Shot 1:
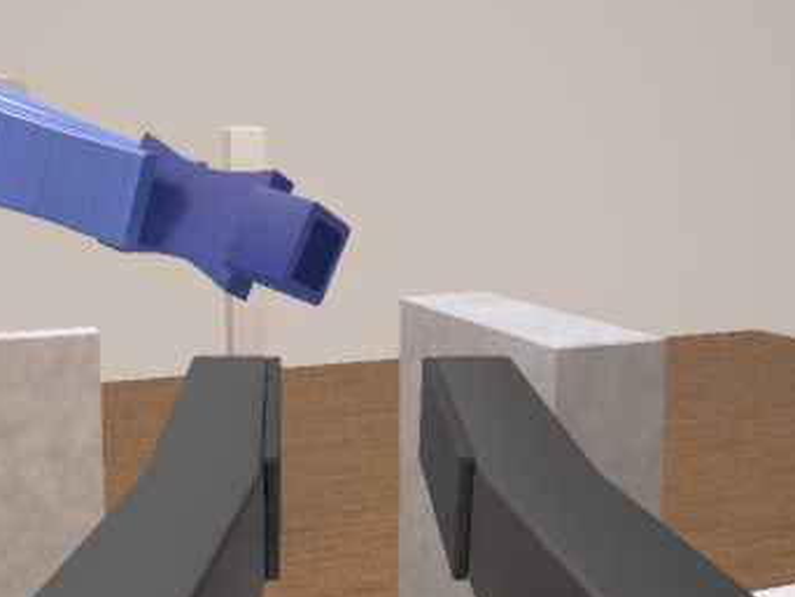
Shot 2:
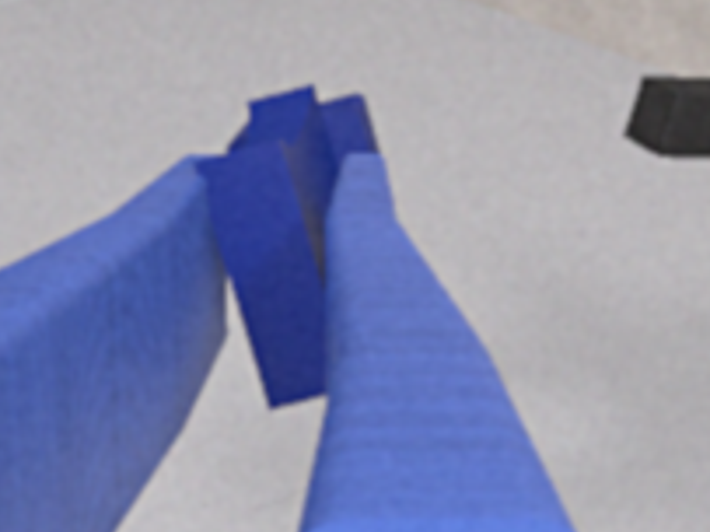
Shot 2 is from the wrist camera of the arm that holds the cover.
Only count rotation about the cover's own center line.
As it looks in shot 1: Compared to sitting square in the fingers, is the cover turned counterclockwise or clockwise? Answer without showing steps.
Clockwise
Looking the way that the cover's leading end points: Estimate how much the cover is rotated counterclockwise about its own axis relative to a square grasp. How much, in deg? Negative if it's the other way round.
15
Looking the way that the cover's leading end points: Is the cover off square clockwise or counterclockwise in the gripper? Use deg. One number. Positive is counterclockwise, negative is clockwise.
15
